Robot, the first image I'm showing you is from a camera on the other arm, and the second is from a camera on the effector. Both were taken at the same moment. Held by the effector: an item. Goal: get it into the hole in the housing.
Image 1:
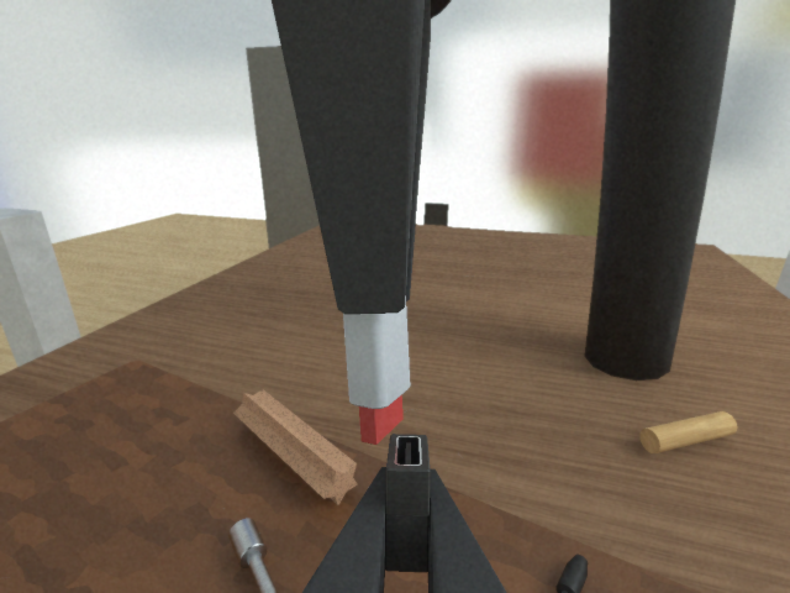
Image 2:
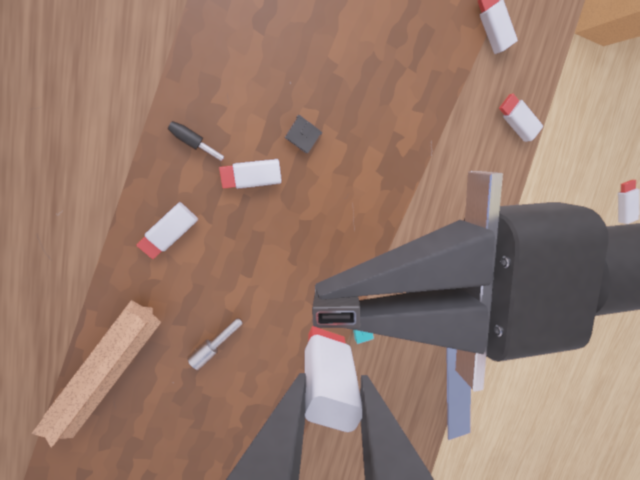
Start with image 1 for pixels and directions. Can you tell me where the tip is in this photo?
(383, 430)
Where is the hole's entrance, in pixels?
(408, 449)
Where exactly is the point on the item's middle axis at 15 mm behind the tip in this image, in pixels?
(379, 374)
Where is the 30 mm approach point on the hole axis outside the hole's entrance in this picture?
(410, 328)
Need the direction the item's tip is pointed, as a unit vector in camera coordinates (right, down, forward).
[0.05, 0.99, 0.16]
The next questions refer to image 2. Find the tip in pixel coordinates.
(326, 335)
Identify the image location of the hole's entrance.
(336, 317)
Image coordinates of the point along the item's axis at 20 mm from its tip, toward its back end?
(329, 367)
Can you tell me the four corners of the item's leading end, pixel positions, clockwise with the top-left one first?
(312, 325), (344, 336), (340, 345), (308, 334)
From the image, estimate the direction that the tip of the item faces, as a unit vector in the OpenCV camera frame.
[-0.04, -0.32, 0.95]
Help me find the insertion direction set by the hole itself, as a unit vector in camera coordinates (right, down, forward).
[0.06, -0.26, 0.96]
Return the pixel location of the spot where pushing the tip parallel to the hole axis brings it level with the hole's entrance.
(326, 331)
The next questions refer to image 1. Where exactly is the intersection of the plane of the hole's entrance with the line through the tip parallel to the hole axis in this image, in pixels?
(383, 442)
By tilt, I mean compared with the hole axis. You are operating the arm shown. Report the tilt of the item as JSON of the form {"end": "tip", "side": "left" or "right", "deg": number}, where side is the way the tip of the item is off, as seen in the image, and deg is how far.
{"end": "tip", "side": "right", "deg": 4}
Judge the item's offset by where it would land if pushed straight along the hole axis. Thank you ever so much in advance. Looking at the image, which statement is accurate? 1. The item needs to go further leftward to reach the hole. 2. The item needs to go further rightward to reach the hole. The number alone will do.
2
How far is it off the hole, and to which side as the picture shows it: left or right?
6 mm to the left
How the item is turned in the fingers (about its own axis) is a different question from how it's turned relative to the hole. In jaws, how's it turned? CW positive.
+22°
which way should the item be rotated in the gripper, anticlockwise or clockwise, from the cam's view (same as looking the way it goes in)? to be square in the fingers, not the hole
anticlockwise
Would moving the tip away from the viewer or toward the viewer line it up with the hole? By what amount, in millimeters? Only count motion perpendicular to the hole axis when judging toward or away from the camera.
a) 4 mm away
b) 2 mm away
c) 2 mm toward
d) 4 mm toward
d
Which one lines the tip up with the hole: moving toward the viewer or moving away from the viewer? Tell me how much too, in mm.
4 mm toward
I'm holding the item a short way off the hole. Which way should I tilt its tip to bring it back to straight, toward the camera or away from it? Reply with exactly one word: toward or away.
toward
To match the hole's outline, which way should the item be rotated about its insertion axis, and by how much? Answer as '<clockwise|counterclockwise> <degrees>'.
counterclockwise 25
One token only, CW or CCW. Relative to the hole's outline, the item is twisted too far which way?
CW
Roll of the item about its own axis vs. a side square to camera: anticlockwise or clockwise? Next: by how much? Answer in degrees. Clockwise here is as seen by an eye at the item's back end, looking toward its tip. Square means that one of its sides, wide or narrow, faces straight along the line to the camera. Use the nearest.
30 degrees clockwise
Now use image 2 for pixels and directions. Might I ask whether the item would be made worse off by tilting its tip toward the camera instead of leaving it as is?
Yes
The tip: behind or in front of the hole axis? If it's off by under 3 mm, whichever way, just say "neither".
Behind
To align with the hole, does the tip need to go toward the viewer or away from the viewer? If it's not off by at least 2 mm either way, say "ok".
Toward
